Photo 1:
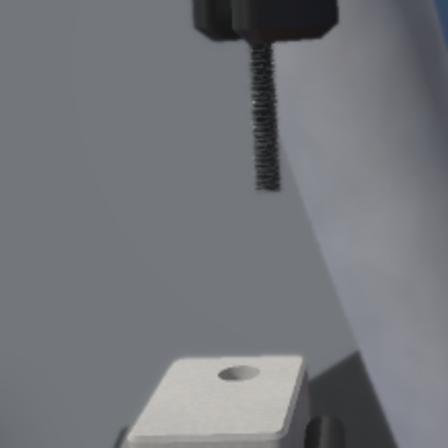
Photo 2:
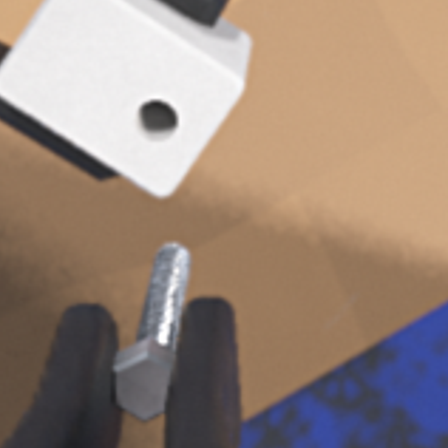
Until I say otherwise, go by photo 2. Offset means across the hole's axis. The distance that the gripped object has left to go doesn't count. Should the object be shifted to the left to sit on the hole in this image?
Yes
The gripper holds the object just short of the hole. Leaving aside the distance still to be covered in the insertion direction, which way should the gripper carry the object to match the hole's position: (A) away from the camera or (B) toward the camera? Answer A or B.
B
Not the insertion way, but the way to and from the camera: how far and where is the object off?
6.1 mm too far from the camera
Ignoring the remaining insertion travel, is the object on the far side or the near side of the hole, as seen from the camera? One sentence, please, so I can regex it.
It is on the far side.
